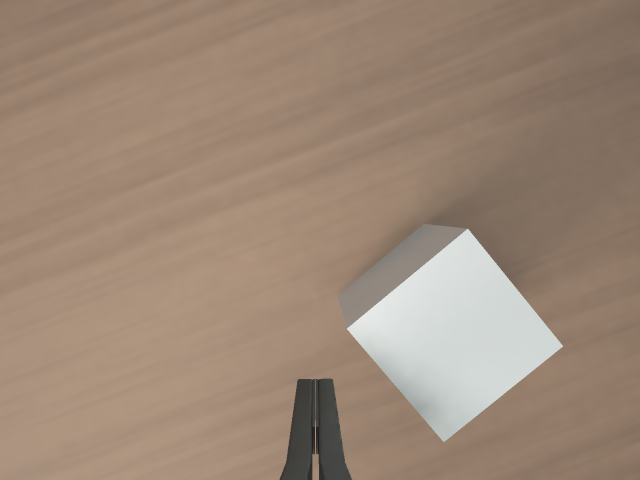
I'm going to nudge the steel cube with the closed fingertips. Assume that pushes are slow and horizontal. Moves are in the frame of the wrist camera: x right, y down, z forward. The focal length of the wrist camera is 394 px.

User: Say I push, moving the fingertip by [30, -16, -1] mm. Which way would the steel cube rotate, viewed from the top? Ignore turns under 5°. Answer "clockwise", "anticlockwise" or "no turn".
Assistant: no turn

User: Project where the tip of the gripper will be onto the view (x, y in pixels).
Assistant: [403, 344]

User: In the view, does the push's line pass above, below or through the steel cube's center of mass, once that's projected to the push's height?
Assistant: Through it
